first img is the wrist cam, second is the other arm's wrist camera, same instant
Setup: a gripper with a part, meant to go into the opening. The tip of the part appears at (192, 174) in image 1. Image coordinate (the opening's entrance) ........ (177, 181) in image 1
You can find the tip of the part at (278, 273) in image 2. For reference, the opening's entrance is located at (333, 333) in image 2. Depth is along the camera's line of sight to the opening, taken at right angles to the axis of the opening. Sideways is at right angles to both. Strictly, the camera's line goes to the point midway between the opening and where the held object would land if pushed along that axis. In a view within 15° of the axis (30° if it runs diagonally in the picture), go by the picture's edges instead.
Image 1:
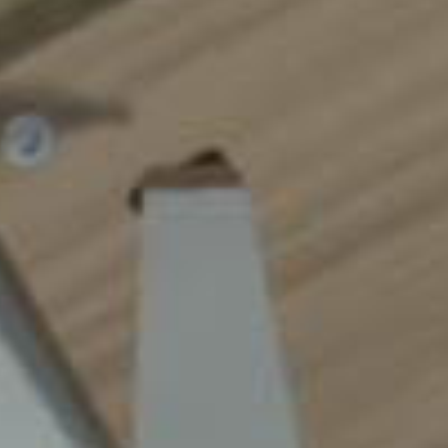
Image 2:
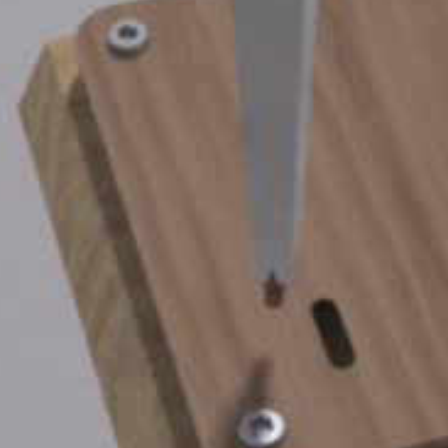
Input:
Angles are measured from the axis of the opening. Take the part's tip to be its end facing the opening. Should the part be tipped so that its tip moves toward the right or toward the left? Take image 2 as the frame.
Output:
Its tip should move toward the right.
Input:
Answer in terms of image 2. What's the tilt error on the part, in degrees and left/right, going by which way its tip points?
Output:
3° left
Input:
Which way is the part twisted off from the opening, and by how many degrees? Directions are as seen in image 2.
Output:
Clockwise, 25°
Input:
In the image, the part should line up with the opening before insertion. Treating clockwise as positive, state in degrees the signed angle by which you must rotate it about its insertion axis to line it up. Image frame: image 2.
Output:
-25°
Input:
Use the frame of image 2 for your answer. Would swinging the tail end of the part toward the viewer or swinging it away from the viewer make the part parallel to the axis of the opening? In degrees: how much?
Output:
away, 9°
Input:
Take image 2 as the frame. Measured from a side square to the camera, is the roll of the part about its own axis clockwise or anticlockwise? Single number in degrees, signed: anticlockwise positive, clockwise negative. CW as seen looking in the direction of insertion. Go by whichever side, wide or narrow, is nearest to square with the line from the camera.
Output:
-8
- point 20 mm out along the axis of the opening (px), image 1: (226, 288)
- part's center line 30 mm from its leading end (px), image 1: (209, 389)
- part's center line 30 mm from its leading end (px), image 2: (278, 91)
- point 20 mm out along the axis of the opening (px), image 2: (323, 201)
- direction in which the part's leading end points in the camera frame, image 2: [-0.18, 0.40, 0.90]
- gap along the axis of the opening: 9.5 mm
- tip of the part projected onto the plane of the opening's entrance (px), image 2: (285, 333)
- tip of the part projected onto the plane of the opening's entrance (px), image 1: (170, 127)
